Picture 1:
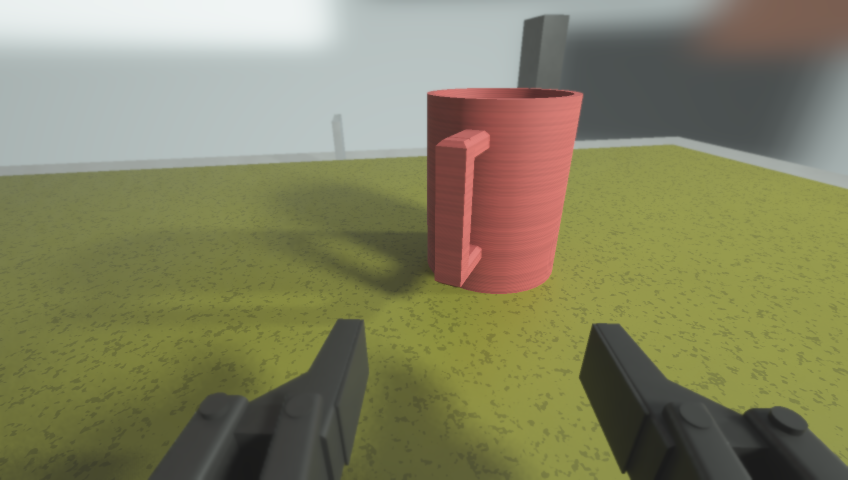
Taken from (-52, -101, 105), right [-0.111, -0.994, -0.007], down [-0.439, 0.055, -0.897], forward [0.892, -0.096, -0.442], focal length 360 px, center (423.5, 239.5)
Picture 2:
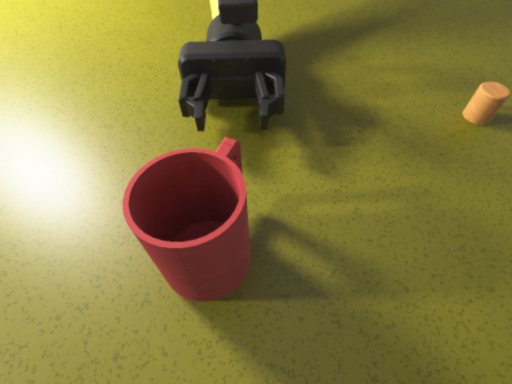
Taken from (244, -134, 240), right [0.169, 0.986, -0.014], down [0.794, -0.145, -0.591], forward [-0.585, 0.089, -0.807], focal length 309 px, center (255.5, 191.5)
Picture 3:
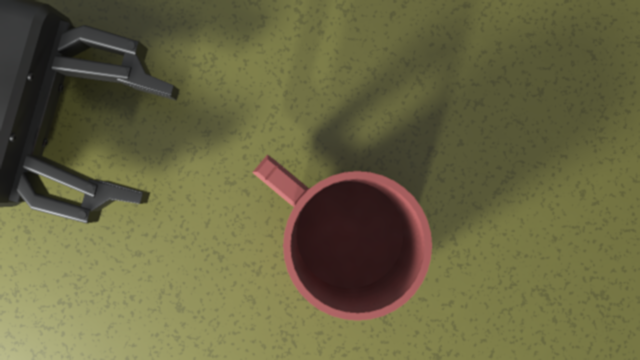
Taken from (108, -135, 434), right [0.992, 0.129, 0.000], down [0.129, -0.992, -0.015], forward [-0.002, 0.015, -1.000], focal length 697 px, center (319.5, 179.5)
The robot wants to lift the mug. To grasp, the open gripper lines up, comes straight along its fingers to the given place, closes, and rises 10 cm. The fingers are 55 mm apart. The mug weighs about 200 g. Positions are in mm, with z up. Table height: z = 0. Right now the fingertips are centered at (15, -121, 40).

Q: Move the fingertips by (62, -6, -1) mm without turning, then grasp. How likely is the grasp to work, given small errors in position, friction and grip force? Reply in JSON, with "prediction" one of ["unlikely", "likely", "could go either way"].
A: {"prediction": "could go either way"}

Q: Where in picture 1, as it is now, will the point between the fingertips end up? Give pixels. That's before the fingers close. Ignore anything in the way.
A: (453, 242)

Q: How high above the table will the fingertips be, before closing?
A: 39 mm

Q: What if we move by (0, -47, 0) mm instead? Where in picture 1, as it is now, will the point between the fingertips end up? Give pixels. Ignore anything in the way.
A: (647, 334)

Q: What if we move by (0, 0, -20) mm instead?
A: (470, 403)

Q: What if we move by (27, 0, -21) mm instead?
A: (453, 341)
